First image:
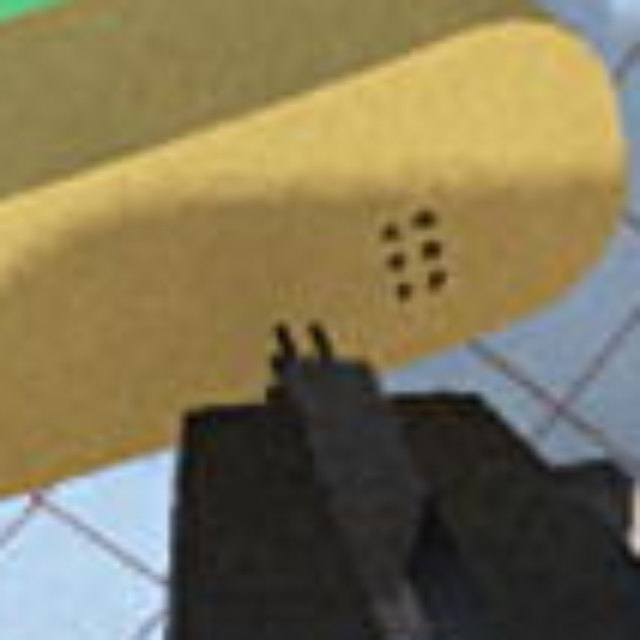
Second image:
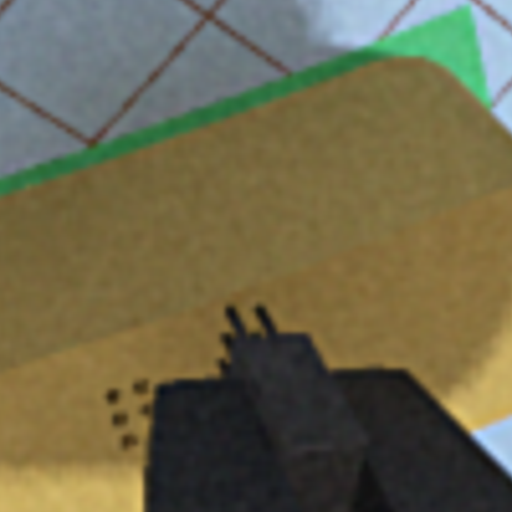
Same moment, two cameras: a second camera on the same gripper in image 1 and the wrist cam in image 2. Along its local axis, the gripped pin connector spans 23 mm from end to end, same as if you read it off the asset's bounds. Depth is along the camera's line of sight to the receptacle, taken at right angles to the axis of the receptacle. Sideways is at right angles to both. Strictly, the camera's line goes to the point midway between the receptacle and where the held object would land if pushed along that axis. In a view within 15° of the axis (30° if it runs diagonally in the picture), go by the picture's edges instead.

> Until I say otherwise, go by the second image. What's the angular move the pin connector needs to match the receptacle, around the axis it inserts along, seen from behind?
20 degrees counterclockwise
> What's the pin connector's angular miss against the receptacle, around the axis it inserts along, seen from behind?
20 degrees clockwise
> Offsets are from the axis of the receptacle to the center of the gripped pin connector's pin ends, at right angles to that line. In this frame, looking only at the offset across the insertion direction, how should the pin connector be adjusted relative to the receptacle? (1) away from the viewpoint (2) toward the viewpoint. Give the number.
1
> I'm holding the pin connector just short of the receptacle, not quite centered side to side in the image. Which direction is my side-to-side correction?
Leftward.
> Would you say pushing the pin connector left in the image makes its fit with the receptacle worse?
No
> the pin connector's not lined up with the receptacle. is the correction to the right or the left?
to the left
